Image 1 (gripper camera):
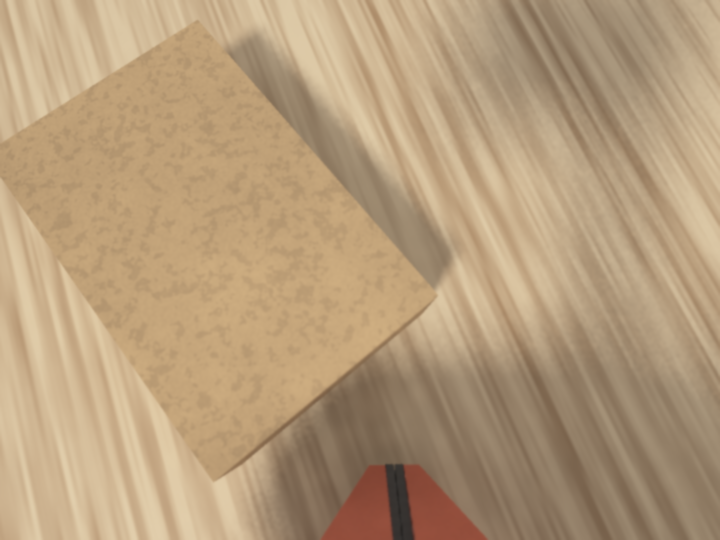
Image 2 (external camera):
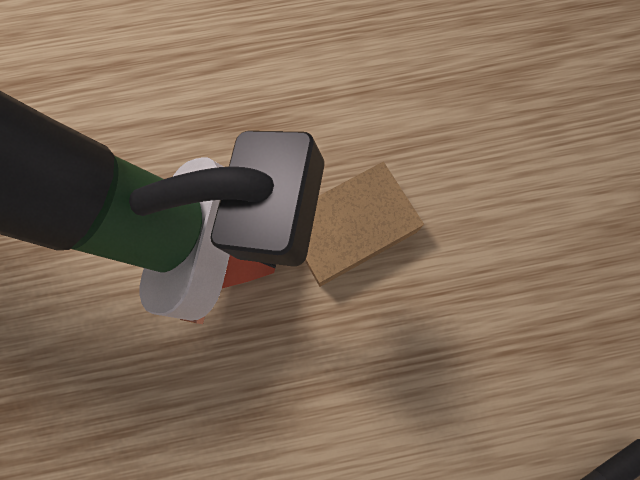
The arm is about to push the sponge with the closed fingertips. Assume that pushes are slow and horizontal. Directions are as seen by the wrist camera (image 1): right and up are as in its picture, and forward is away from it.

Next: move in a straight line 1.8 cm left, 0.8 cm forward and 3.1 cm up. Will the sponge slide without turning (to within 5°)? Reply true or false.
true
